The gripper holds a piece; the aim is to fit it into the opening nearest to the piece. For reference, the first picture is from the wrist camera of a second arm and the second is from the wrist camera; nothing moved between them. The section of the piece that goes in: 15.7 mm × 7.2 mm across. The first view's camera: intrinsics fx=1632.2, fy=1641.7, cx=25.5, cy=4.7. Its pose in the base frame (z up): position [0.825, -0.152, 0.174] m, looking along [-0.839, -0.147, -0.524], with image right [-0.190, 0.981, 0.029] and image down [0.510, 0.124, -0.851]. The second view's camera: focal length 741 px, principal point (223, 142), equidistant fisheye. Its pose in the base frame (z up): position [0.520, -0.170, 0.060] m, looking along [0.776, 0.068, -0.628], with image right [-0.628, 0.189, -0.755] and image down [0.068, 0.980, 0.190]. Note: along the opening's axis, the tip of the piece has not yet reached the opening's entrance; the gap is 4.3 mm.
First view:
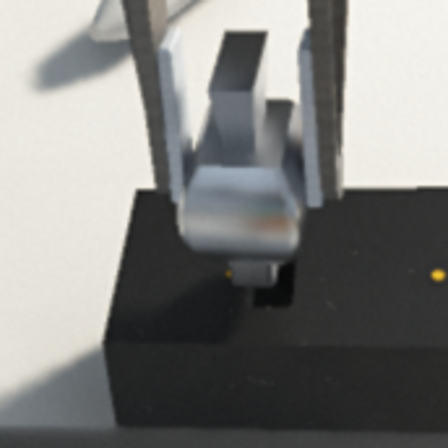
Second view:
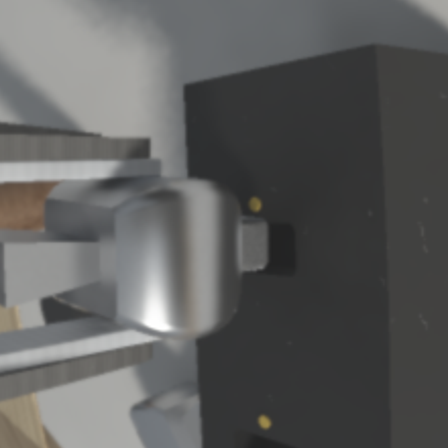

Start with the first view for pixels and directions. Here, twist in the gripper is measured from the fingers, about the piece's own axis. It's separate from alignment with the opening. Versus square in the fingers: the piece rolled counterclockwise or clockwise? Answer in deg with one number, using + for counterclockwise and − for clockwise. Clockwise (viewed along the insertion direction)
0
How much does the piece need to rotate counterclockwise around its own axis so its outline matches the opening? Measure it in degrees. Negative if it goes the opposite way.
4
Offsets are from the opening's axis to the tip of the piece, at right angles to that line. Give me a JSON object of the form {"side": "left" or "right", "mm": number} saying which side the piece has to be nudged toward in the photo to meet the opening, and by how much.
{"side": "right", "mm": 2}
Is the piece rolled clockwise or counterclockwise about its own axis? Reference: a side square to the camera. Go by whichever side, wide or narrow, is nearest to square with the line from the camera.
clockwise
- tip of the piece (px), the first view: (258, 257)
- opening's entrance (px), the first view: (272, 275)
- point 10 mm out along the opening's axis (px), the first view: (267, 229)
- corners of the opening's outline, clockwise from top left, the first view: (252, 245), (297, 245), (292, 307), (245, 307)
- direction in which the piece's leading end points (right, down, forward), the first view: [0.15, 0.86, 0.49]
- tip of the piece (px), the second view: (233, 238)
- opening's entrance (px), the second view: (258, 248)
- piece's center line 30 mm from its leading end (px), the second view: (50, 257)
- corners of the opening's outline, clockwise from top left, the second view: (222, 221), (294, 223), (296, 277), (225, 270)
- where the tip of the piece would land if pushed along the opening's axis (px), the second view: (255, 235)
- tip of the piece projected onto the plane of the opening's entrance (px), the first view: (260, 277)
